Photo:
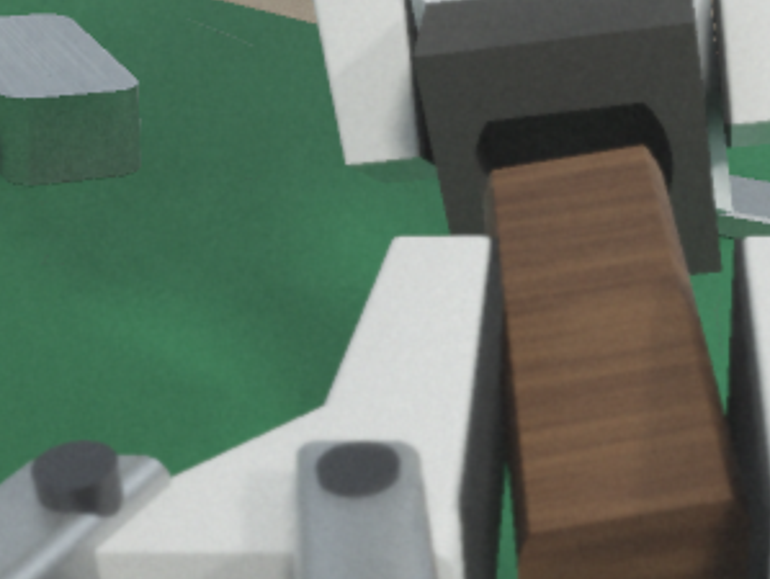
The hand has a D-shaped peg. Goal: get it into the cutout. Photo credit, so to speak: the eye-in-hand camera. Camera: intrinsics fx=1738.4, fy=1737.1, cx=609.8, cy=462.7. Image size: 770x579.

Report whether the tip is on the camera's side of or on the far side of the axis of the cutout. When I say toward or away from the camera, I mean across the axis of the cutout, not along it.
camera's side
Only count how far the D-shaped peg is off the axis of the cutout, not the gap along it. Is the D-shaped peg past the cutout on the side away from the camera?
No
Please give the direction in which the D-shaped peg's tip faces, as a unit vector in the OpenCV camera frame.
[-0.10, -0.61, 0.79]
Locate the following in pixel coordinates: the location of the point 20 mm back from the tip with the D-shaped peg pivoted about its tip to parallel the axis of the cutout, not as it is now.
(569, 333)
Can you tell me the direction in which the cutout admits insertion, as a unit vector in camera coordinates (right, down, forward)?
[0.00, -0.59, 0.81]
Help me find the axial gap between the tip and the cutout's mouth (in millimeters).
8.2 mm
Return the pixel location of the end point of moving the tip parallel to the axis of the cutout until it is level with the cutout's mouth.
(576, 159)
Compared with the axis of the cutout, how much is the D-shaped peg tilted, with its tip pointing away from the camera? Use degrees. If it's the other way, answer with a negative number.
-2
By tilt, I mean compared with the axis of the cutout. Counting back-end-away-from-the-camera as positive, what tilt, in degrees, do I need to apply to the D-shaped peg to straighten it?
-2 degrees
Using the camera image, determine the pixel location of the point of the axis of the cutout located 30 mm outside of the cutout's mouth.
(565, 357)
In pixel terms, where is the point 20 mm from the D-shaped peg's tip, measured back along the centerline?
(599, 340)
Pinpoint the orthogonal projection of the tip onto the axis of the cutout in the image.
(571, 213)
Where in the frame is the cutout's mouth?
(573, 168)
